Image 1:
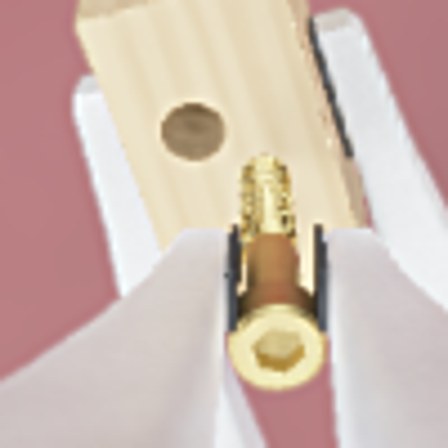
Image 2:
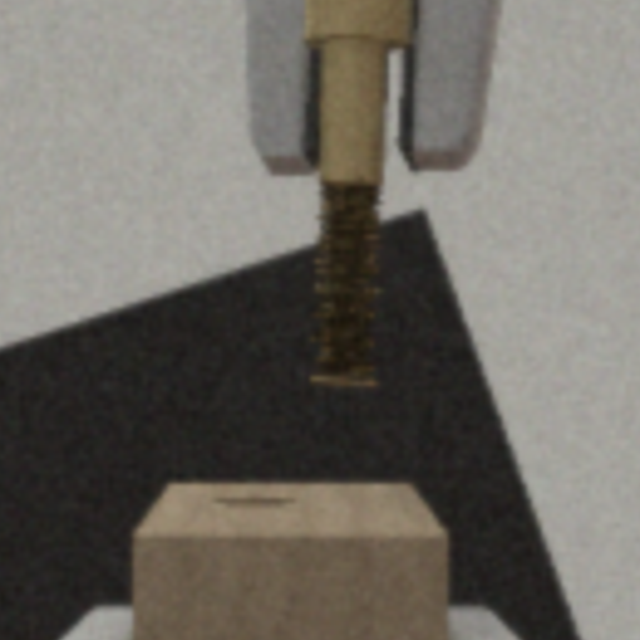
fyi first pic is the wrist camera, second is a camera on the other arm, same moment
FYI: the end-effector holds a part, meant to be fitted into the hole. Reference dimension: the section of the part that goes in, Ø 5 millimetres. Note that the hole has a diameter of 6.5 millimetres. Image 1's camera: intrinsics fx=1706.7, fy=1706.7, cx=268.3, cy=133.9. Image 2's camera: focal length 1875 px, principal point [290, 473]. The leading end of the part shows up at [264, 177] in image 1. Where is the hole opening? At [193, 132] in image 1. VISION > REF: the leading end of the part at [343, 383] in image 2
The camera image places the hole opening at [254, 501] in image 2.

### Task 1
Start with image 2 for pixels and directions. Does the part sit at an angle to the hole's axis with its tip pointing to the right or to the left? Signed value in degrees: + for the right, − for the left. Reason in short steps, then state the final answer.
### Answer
Tip at [343, 383]
20 mm back along its center line: [354, 111]
If it were straight, that would be at [343, 110]
The difference has a component of 10.6 px to the right
At about 13.76 px/mm, that's 10.6 / 13.76 = 0.8 mm
Its tail end leans asin(0.8 / 20) = 2° that way, so its tip points to the left
Answer: -2

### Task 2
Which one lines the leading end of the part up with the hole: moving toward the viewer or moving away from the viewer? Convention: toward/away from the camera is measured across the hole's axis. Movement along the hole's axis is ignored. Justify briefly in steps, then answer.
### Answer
Image 2: tip at [343, 383], hole at [254, 501]
Image 1: tip at [264, 177], hole at [193, 132]
Let g be the gap along the axis, d the offset away from image 2's camera, and s the offset to the right in image 2
s ≈ 6.5 mm
In image 2 it looks 8.7 mm out along the axis: 1.0 g + 0.1 d = 8.7
In image 1 it looks 3.9 mm out along the axis: 0.48 g - 0.83 d - 0.29 s = 3.9
Solving: g = 8.9 mm, d = -1.8 mm
Answer: away

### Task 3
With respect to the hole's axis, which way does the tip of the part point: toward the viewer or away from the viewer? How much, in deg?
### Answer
toward, 2°
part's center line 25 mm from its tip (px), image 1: [276, 321]
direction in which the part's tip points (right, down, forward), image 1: [-0.04, -0.44, 0.90]
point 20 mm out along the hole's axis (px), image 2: [254, 233]
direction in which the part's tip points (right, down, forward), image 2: [-0.04, 1.00, 0.05]
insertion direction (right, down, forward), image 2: [0.00, 1.00, 0.08]
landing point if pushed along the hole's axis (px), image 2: [342, 503]
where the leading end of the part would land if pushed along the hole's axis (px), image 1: [263, 132]

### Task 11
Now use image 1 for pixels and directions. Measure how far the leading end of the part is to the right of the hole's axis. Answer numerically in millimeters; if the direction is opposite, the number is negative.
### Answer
6.8

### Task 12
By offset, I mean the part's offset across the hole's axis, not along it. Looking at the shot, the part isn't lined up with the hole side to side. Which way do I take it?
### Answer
Left

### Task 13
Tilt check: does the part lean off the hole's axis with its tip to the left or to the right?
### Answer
left

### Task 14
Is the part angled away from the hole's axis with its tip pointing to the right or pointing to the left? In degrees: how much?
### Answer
left, 2°
